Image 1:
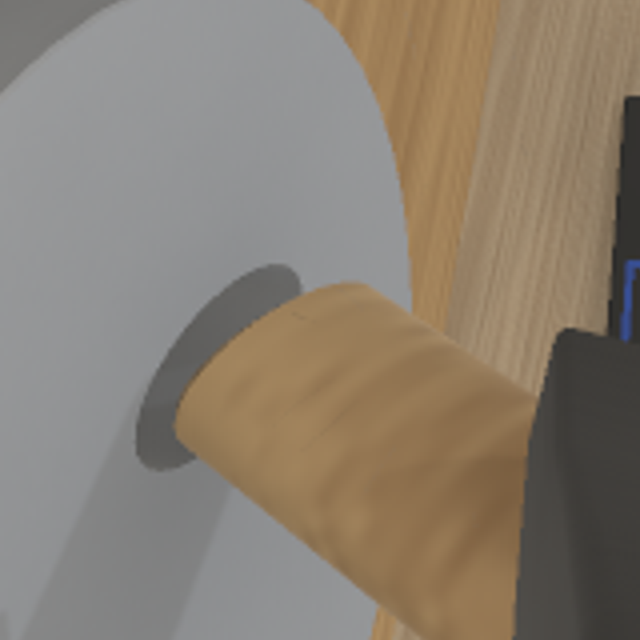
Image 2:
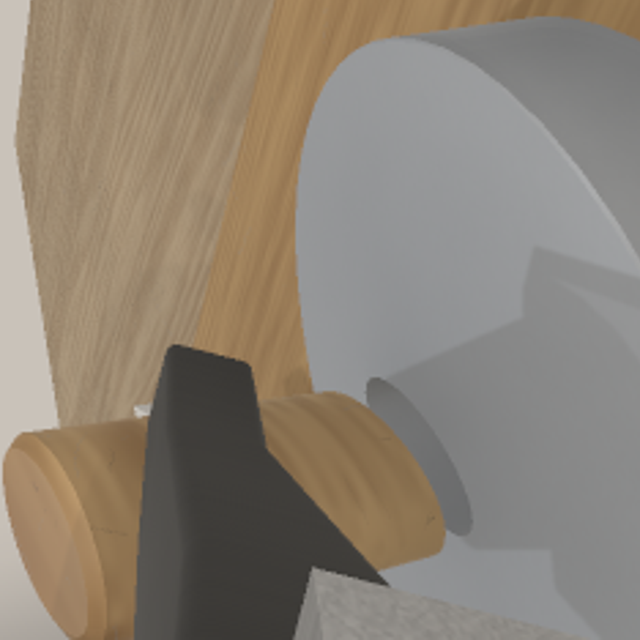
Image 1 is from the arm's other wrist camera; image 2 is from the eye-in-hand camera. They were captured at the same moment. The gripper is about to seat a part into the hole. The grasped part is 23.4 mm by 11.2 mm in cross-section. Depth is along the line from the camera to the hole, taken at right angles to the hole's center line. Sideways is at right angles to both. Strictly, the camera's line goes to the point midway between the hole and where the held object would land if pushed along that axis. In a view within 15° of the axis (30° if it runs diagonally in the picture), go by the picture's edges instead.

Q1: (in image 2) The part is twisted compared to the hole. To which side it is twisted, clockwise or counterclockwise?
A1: Clockwise
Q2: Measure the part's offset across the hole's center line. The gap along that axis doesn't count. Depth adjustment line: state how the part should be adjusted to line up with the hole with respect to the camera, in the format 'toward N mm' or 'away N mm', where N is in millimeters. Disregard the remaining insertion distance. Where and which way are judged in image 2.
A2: toward 1 mm
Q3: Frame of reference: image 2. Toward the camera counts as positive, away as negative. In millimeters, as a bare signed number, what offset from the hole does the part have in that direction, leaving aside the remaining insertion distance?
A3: -1
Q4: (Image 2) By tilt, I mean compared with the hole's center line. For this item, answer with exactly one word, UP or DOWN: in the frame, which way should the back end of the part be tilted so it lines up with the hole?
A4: DOWN
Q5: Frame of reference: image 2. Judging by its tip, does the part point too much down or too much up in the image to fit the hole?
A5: down
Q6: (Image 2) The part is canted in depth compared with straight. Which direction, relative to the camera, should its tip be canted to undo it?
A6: Toward the camera
